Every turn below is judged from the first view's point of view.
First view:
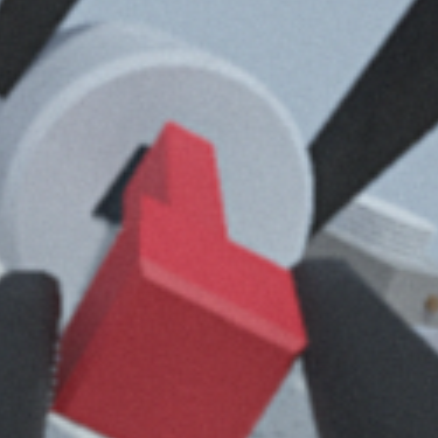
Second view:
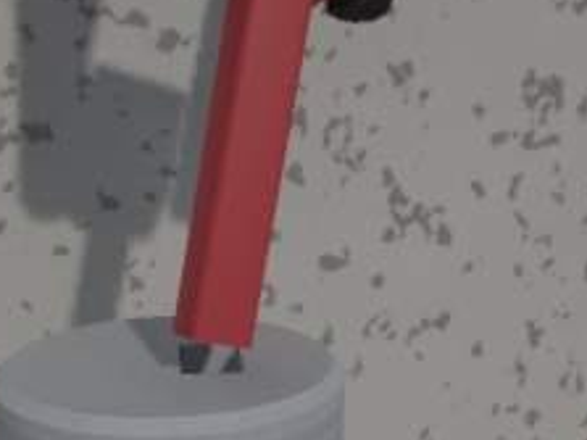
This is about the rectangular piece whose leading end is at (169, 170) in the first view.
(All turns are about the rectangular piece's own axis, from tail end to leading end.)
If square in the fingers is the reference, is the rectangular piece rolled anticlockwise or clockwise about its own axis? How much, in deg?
Clockwise, 31°
